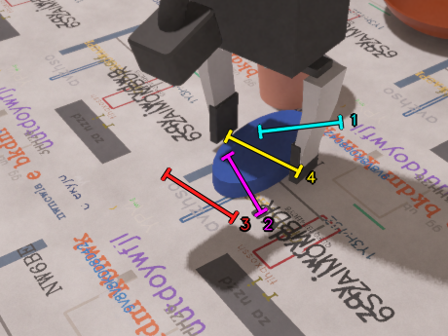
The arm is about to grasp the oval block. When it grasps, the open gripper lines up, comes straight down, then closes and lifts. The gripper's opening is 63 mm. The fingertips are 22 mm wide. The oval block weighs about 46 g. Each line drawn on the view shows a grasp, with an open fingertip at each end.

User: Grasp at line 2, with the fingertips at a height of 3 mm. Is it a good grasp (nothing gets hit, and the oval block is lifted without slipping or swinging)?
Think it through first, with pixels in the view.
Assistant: Open fingertips: [227, 155] and [261, 212]
Way in: a finger hits the oval block at [243, 140].
Answer: No.
